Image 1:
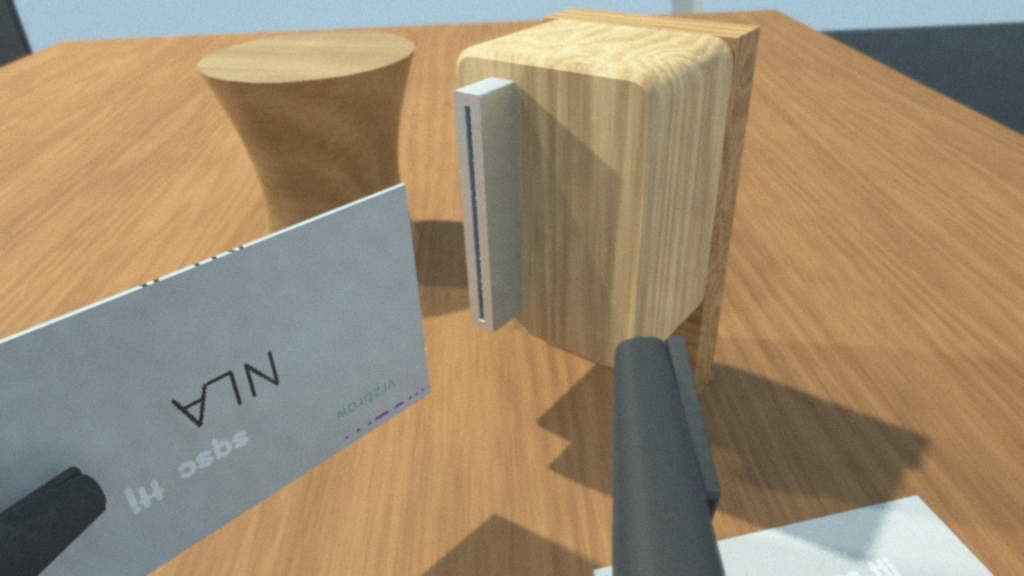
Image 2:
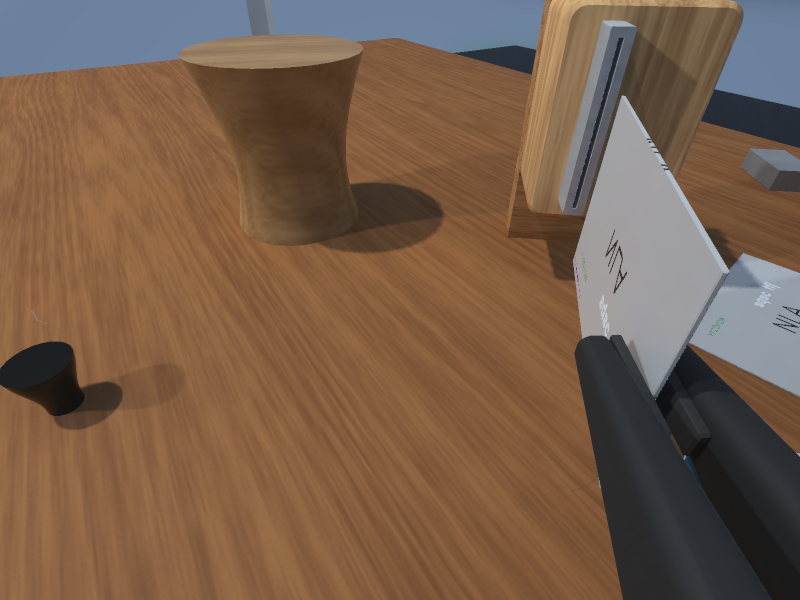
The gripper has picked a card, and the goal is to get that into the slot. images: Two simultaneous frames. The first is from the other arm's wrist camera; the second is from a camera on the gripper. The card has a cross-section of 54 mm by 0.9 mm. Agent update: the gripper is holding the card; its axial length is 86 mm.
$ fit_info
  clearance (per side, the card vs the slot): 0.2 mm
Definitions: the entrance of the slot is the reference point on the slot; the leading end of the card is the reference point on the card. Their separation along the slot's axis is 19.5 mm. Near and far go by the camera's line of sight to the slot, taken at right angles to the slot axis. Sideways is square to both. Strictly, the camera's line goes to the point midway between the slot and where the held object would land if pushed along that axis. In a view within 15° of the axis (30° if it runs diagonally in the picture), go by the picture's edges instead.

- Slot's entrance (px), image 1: (475, 222)
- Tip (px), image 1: (418, 297)
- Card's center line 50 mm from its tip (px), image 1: (203, 409)
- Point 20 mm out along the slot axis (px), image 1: (414, 257)
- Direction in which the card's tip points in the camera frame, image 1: [0.69, -0.40, 0.61]
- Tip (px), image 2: (595, 188)
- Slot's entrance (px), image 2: (595, 133)
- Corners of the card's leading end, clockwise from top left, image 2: (620, 100), (623, 101), (576, 257), (573, 257)
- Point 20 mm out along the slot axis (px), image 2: (609, 155)
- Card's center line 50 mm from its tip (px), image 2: (618, 280)
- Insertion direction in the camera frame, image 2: [0.12, -0.63, 0.77]
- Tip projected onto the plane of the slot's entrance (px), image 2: (583, 164)
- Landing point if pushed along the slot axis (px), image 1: (474, 261)

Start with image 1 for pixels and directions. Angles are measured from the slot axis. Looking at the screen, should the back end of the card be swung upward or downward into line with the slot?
downward

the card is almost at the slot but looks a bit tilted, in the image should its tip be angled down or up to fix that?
its tip should be angled up.

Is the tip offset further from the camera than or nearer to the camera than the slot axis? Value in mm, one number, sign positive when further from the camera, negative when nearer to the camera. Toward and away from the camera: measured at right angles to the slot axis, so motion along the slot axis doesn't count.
7

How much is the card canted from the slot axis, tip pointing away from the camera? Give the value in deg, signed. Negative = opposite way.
-5

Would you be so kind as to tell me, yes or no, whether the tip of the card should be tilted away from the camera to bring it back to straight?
Yes

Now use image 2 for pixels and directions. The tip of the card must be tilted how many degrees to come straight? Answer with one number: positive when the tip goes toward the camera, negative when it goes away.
+4°
